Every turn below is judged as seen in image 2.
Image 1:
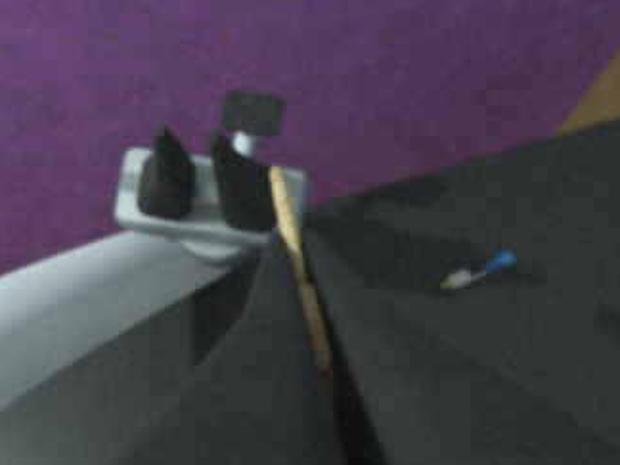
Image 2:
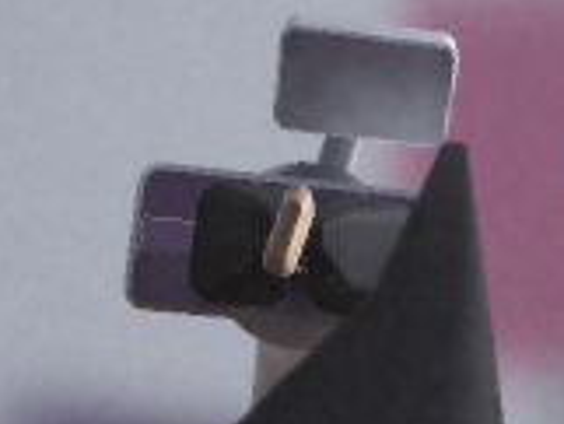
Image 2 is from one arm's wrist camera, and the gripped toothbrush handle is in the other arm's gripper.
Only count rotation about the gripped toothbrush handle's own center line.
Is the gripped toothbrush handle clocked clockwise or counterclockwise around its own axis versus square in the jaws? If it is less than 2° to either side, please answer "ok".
Clockwise
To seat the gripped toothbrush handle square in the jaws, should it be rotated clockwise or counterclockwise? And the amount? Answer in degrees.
12.6° counterclockwise
